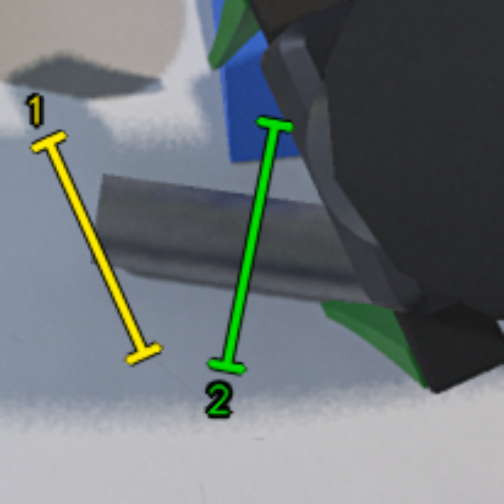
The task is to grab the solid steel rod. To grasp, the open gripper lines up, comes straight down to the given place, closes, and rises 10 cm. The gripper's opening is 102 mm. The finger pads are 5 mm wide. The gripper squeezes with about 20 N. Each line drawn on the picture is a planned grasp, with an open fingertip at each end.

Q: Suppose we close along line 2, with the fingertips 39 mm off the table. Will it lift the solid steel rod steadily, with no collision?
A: No
